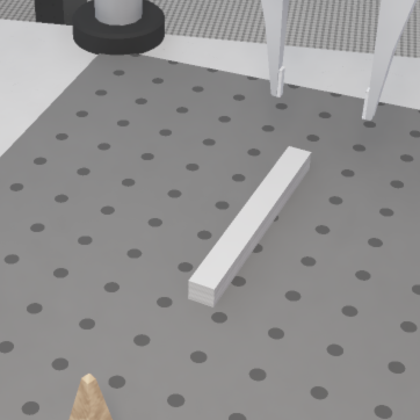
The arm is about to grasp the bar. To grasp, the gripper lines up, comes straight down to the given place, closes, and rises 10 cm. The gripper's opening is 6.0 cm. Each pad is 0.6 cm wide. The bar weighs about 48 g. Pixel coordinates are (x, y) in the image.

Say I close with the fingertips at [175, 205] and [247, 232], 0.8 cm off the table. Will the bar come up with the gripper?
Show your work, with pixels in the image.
Way in: a finger hits the bar at [252, 223].
Answer: No.
